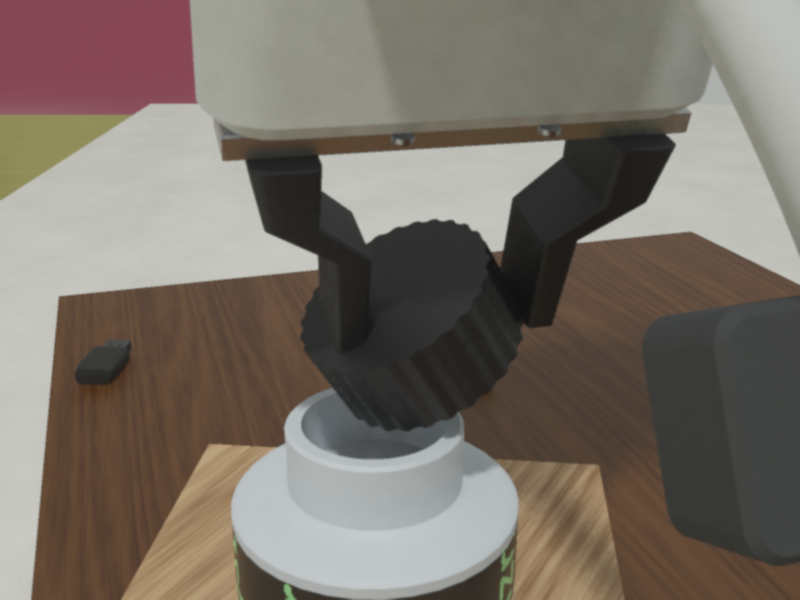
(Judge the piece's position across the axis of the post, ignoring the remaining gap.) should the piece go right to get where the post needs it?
no

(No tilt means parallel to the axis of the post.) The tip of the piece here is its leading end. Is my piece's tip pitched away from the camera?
Yes.

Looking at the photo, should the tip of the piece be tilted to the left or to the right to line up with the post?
To the left.

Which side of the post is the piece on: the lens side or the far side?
the far side
